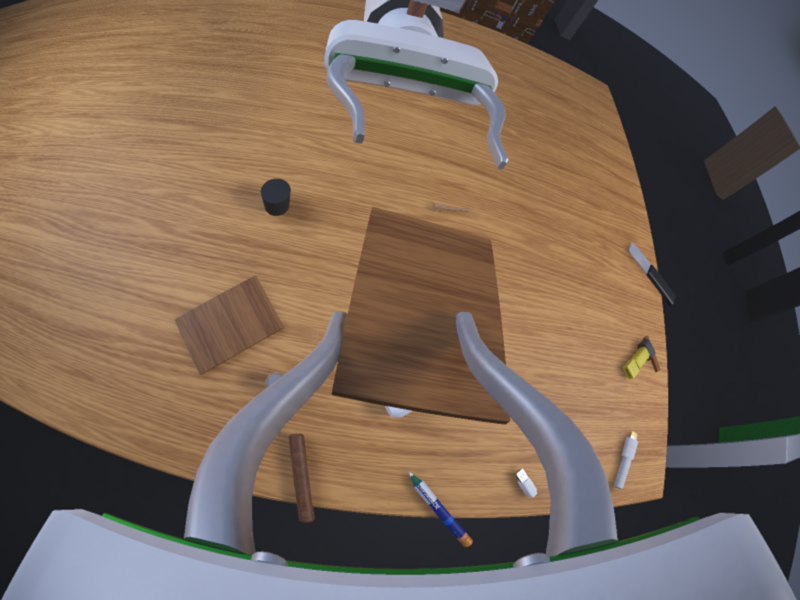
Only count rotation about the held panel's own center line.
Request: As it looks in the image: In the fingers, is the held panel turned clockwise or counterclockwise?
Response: clockwise
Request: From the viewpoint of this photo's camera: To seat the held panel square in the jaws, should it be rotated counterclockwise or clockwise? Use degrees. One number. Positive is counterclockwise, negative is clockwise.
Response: +15.5
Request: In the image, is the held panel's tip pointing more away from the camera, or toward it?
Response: away
